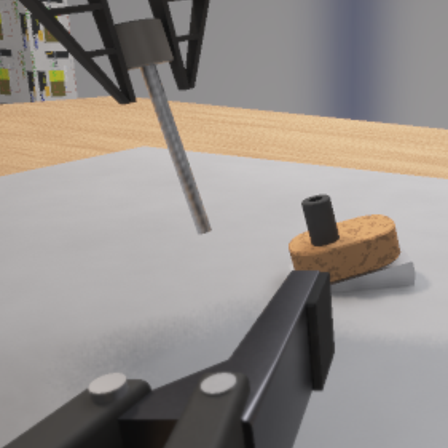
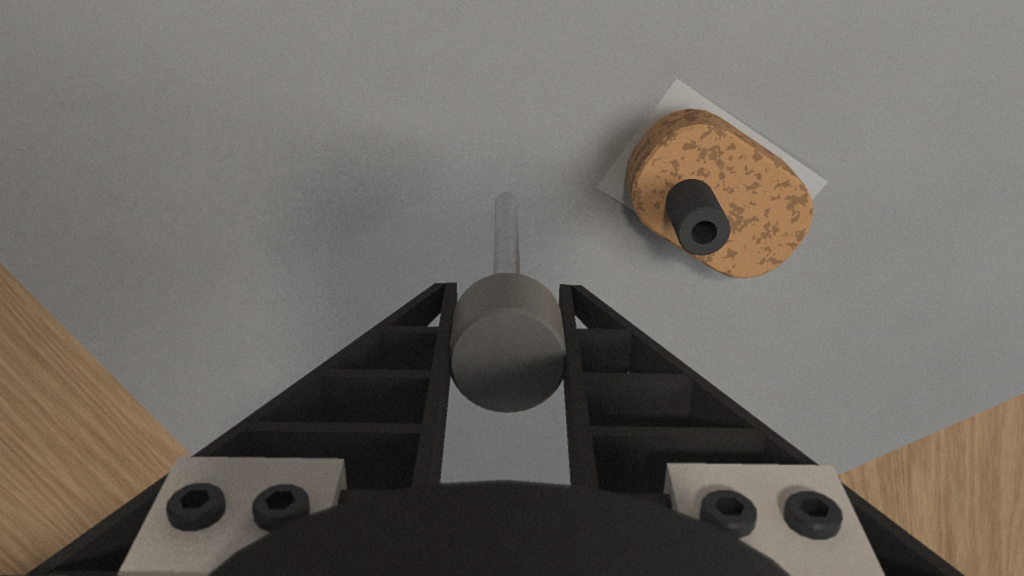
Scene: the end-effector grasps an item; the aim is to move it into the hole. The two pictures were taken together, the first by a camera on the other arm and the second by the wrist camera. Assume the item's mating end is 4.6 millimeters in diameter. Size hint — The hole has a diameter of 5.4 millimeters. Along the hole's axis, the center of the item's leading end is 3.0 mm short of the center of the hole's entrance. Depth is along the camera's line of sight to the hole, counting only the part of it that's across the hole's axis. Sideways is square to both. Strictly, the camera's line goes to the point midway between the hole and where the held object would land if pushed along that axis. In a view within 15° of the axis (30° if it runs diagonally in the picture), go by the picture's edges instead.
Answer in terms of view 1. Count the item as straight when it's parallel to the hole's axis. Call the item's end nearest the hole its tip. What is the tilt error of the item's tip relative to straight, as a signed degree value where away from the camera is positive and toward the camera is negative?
-3°
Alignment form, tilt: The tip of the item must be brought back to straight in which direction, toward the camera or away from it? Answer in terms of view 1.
The tip must be brought back 3° away from the camera.
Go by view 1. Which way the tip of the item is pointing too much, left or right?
It points too much to the right.
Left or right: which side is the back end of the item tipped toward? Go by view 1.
Left
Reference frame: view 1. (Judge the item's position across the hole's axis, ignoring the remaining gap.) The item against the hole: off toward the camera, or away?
toward the camera
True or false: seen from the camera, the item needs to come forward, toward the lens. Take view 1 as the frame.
False
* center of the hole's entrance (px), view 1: x=315, y=199
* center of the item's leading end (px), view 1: x=204, y=231
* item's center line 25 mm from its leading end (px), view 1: x=179, y=159
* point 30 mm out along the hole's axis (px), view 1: x=296, y=120
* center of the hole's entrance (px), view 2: x=704, y=232
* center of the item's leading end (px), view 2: x=506, y=202
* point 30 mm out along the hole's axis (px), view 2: x=736, y=301
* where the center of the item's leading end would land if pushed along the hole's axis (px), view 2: x=506, y=196
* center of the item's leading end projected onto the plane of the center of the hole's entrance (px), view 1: x=207, y=240
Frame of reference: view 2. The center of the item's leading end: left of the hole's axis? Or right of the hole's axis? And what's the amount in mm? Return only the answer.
37.3 mm left
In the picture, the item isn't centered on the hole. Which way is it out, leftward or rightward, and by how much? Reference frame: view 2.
Leftward, 37.3 mm
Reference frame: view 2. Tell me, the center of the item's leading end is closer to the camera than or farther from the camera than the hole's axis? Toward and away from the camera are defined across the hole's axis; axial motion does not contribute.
closer
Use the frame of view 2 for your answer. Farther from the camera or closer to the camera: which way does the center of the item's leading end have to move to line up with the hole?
farther
